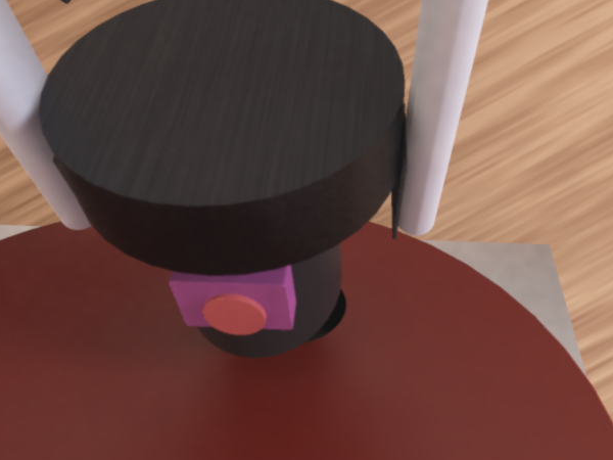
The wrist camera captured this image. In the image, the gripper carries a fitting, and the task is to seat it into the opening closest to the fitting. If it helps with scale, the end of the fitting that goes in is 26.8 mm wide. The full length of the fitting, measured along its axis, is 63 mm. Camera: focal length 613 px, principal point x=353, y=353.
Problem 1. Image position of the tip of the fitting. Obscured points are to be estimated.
x=272, y=313

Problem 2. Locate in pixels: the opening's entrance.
x=288, y=304

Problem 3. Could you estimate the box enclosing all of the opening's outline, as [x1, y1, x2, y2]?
[230, 269, 346, 345]

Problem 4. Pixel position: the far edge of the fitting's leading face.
x=269, y=279

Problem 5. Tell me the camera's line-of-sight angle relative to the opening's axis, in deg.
49

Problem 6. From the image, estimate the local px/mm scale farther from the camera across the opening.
2.5

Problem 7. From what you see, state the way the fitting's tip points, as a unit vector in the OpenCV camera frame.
[0.01, 0.54, 0.84]

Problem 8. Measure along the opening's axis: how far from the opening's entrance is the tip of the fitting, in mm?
3.5 mm

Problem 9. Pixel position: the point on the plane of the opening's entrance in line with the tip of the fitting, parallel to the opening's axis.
x=274, y=324

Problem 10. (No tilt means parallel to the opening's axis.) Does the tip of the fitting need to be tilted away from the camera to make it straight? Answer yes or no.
no

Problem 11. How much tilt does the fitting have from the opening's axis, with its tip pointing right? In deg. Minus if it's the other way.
3

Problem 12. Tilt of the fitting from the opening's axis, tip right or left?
Right

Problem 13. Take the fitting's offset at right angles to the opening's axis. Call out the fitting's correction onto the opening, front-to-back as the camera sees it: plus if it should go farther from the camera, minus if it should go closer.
+6.9 mm

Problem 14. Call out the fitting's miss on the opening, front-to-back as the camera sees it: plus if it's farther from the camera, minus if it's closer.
-6.9 mm

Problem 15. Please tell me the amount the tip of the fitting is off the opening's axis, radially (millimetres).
8.1
